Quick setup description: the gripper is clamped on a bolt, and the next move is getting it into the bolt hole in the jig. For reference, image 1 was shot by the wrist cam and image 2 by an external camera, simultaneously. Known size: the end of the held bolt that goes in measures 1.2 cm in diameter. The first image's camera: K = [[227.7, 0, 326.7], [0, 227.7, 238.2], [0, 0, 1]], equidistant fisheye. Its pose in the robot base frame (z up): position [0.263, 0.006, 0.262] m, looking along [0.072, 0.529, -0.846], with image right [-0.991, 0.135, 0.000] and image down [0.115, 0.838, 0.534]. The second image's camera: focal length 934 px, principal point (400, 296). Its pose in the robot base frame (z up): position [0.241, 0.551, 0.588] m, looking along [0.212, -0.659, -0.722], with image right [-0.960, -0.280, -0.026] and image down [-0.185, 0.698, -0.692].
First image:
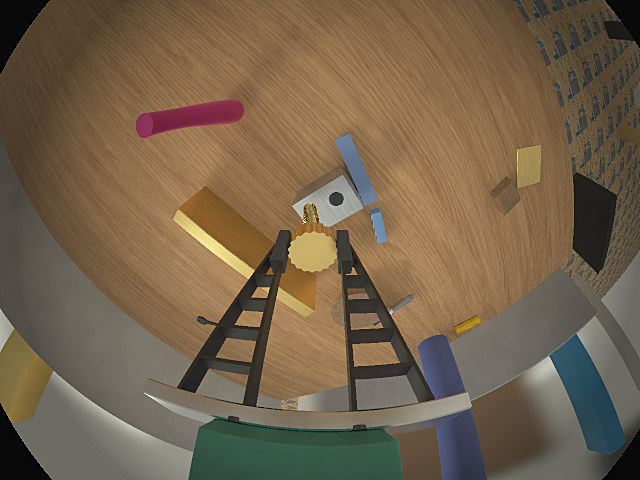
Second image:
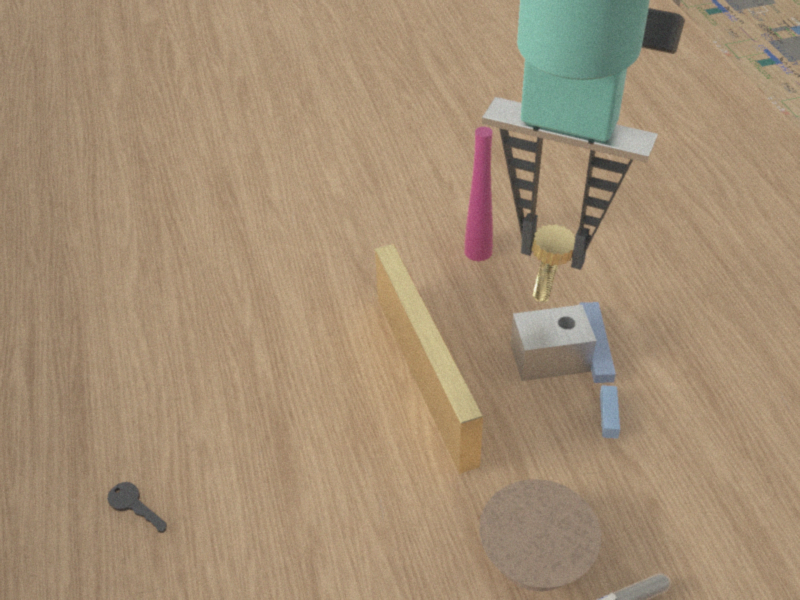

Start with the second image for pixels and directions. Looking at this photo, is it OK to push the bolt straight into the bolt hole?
Not yet. Tilt the bolt's tail end 5 deg to the left, pivoting on its tip. Shift the bolt 20.8 mm to the right and 3.8 mm nearer to the camera. Then slide it straight in.
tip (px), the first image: (310, 209)
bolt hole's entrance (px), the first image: (336, 199)
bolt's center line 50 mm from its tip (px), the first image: (312, 244)
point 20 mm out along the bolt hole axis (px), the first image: (337, 208)
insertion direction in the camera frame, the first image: [0.00, -0.53, 0.85]
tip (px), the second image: (541, 296)
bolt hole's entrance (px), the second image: (566, 323)
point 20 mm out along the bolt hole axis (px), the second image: (569, 304)
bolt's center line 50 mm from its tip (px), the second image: (553, 247)
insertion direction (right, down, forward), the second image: [0.03, 0.69, 0.72]
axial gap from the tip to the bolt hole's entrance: 20.1 mm
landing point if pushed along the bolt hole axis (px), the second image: (538, 315)
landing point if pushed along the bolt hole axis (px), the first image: (311, 199)
